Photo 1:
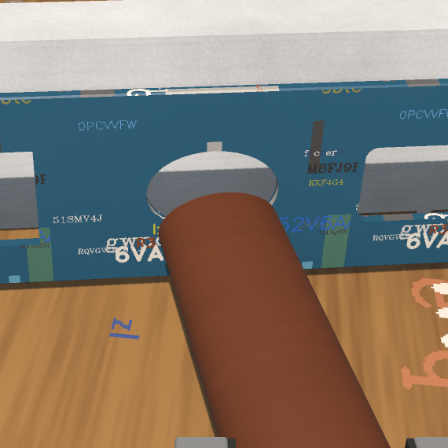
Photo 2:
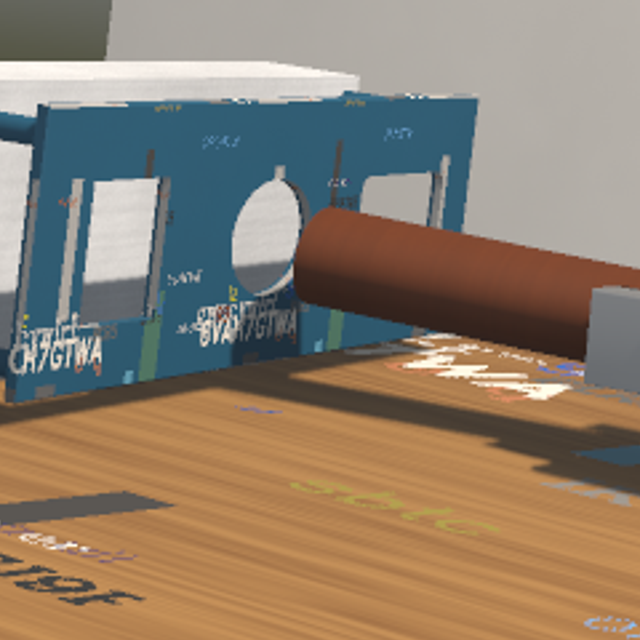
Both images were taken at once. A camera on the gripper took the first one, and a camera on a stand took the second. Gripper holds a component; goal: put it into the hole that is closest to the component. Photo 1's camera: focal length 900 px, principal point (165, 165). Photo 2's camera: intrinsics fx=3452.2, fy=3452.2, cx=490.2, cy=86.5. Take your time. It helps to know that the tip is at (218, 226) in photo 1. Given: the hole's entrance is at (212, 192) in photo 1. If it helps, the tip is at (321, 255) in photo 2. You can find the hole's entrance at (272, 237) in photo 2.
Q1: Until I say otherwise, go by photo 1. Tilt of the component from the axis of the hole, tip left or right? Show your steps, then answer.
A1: Tip at (218, 226)
50 mm back along its center line: (284, 395)
If it were straight, that would be at (255, 391)
The difference has a component of 26.9 px right
At about 5.53 px/mm, that's 26.9 / 5.53 = 4.9 mm
Its back end leans asin(4.9 / 50) = 6° that way, so its tip points left
Answer: left
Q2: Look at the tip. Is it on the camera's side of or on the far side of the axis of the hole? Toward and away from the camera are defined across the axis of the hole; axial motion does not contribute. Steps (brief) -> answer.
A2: Photo 1: tip at (218, 226), hole at (212, 192)
Photo 2: tip at (321, 255), hole at (272, 237)
Let g be the gap along the axis, d the offset away from photo 1's camera, and s the offset to the right in photo 1
s ≈ -0.5 mm
In photo 1 it looks 7.8 mm out along the axis: 0.57 g + 0.82 d = 7.8
In photo 2 it looks 9.9 mm out along the axis: 0.88 g + 0.16 d + 0.44 s = 9.9
Solving: g = 11.2 mm, d = 1.7 mm
Answer: far side
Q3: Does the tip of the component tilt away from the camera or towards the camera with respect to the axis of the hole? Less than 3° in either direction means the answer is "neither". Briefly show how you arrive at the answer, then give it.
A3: If it were straight, the component would be seen about 37° from end-on
It's seen about 41° from end-on
Its back end leans 41 - 37 = 4° away from the camera, so its tip points towards the camera
Answer: towards
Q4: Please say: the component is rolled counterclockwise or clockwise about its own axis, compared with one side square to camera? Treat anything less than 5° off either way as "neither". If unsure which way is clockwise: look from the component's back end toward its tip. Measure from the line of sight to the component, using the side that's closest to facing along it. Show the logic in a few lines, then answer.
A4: Across its tip, its midline runs from (159, 233) to (276, 219)
Square to the camera, that would run from (162, 248) to (274, 204)
So it's rolled about 19° clockwise
Answer: clockwise
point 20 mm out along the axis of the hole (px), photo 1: (224, 243)
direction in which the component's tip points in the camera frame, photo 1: [-0.19, -0.56, 0.81]
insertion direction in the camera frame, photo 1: [-0.09, -0.53, 0.84]
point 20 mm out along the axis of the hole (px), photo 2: (363, 253)
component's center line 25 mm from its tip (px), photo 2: (441, 280)
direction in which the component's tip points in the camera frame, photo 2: [-0.93, -0.17, 0.32]
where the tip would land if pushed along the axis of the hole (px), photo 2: (270, 246)
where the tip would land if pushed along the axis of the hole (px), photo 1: (211, 198)
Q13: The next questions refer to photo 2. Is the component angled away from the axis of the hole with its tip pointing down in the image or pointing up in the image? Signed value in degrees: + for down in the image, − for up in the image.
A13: -1
